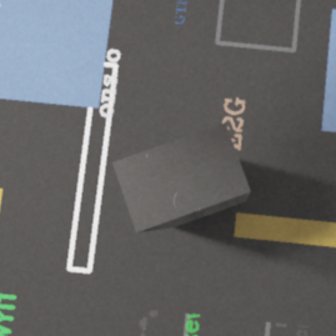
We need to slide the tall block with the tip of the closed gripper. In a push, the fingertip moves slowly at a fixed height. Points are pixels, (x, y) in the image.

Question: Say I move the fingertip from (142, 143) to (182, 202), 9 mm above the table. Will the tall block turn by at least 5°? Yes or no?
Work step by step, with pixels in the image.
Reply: In the image, it goes mostly down.
The center of mass is at (193, 186). Projected to the push's height, it's at (200, 191).
The push's line passes left of the center of mass.
Pushing down, left of the center of mass, turns it counterclockwise.
Answer: Yes
